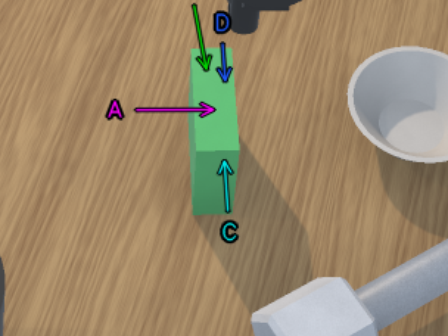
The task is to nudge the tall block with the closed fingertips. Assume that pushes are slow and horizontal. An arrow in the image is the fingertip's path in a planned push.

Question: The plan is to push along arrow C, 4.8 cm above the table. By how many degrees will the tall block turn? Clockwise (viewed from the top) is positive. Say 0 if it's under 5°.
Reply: 0
